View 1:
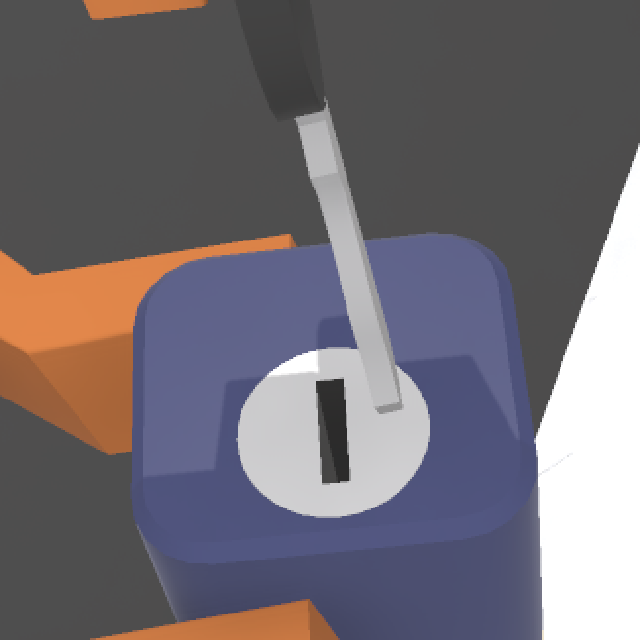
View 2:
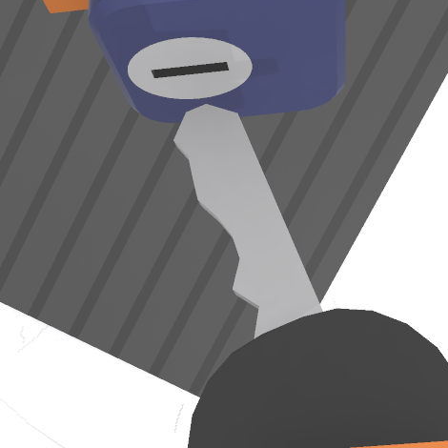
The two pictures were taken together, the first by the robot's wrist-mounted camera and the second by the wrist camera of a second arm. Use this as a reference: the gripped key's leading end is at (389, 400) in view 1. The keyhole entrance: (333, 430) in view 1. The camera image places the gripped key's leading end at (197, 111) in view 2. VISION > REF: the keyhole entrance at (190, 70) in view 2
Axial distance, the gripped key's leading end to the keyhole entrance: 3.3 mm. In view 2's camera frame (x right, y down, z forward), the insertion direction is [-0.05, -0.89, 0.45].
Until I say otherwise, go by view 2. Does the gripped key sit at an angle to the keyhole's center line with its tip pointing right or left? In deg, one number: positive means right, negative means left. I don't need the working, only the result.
-16
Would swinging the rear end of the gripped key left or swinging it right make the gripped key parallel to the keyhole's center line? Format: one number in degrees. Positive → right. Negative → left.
-16
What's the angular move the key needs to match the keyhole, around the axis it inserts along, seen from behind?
4 degrees clockwise
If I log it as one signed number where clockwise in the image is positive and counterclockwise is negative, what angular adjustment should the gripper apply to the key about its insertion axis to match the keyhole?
4°
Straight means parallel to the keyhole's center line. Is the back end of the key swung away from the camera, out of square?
No
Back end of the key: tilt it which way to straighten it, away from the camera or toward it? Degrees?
Away from the camera, 9°
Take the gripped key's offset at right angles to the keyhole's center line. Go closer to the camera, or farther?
Closer.
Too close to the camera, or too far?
Too far.
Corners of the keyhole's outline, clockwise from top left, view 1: (315, 381), (343, 378), (350, 481), (322, 484)
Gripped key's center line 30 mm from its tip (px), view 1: (296, 59)
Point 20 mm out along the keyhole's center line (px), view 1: (301, 278)
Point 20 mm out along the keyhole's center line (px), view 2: (195, 231)
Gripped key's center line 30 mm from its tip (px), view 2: (288, 338)
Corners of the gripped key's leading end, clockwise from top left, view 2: (186, 112), (206, 103), (209, 111), (189, 119)
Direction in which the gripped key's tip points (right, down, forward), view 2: [-0.33, -0.77, 0.55]
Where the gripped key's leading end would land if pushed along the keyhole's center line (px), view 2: (196, 87)
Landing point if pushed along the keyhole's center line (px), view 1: (393, 423)
